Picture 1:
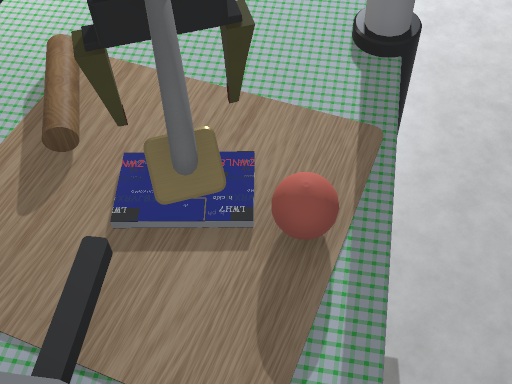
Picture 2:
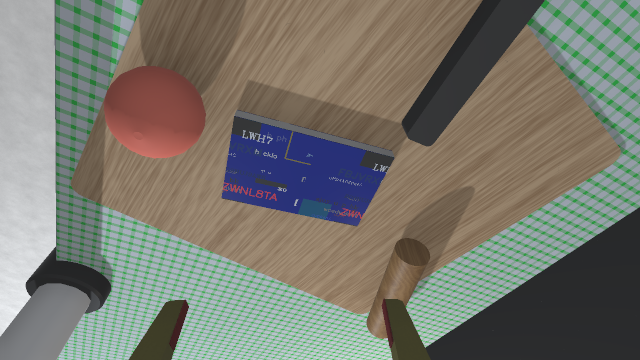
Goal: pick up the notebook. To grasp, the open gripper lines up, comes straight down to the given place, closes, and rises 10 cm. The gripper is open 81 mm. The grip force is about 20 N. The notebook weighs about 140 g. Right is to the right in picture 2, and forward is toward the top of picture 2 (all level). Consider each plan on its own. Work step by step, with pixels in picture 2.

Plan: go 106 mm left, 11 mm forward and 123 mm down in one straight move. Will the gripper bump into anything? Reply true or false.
Path of the gripper's tip: (286, 302) to (144, 135)
Height above the table: 179 mm to 57 mm
Nothing is in the way.
Answer: false

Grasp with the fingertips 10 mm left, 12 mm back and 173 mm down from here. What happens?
Open fingertips: (241, 127) and (334, 128)
Their height above the table: 6 mm
Way in: a finger hits the notebook at (240, 133).
Answer: A finger hits the notebook on the way in.
